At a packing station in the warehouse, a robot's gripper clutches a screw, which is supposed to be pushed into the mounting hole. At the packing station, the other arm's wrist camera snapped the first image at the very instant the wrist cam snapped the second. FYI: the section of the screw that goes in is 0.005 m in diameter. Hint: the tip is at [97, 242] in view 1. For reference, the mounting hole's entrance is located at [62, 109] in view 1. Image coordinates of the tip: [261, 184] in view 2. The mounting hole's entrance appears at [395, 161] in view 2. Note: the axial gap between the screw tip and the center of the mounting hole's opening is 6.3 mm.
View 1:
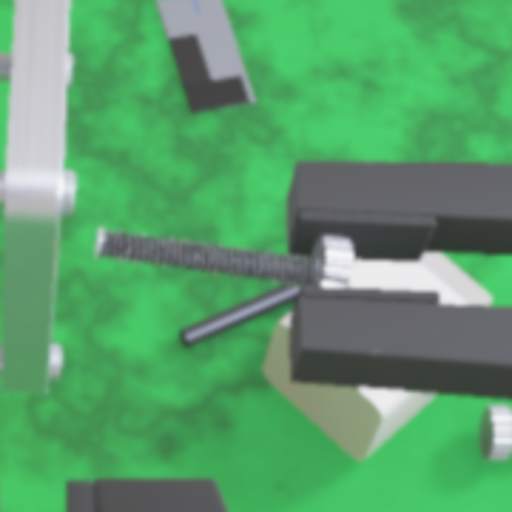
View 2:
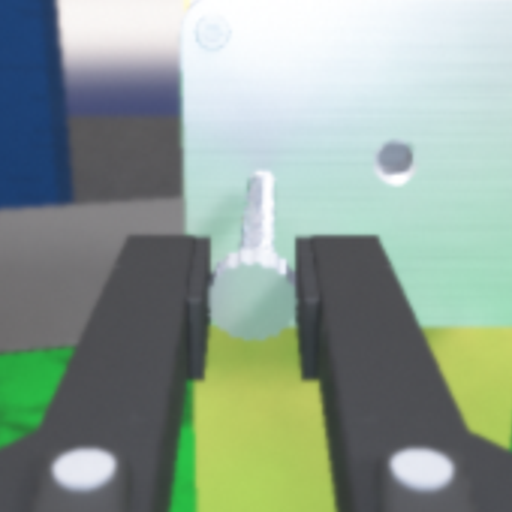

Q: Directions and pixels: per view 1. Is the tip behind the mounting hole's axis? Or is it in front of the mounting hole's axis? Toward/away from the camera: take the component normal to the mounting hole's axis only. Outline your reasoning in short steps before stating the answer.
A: View 1: tip at [97, 242], mounting hole at [62, 109]
View 2: tip at [261, 184], mounting hole at [395, 161]
Let g be the gap along the axis, d the offset away from view 1's camera, and s the offset downward in view 1
s ≈ 20.1 mm
In view 1 it looks 6.4 mm out along the axis: 1.0 g - 0.01 d = 6.4
In view 2 it looks -6.8 mm out along the axis: 0.31 g + 0.95 d + 0.11 s = -6.8
Solving: g = 6.3 mm, d = -11.5 mm
Answer: in front
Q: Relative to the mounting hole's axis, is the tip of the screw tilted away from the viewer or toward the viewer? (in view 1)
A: toward
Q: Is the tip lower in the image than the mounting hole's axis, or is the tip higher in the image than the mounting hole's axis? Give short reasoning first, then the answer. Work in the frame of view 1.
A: Tip at [97, 242], mounting hole at [62, 109]
Gap along the axis ≈ 6.3 mm
Pushed straight in, it lands at [56, 240]
Its miss has a component of 131.4 px toward the bottom of the picture
Scale that way ≈ 6.55 px/mm
Offset = 131.4 / 6.55 = 20.1 mm
Answer: lower
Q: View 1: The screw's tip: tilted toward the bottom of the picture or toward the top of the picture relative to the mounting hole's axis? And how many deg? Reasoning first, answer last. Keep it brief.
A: Tip at [97, 242]
30 mm back along its center line: [287, 269]
If it were straight, that would be at [291, 251]
The difference has a component of 18.5 px toward the bottom of the picture
At about 6.54 px/mm, that's 18.5 / 6.54 = 2.8 mm
Its rear end leans asin(2.8 / 30) = 5° that way, so its tip points toward the top of the picture
Answer: up, 5°
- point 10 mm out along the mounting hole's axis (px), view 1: [125, 112]
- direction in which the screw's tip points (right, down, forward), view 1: [-0.99, -0.12, -0.09]
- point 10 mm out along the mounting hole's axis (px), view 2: [404, 178]
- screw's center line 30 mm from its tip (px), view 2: [254, 270]
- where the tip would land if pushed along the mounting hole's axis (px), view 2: [261, 173]
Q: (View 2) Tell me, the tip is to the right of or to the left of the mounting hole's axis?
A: left
